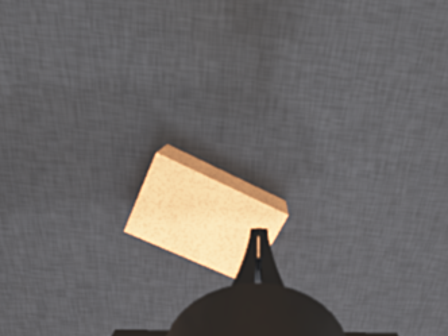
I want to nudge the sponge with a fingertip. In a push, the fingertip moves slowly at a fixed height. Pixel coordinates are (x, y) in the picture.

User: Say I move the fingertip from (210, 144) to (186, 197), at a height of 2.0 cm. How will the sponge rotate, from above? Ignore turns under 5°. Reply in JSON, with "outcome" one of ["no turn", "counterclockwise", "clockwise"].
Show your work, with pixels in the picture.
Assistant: In the picture, it goes mostly down.
The center of mass is at (208, 215).
The push's line passes left of the center of mass.
Pushing down, left of the center of mass, turns it counterclockwise.
Answer: {"outcome": "counterclockwise"}
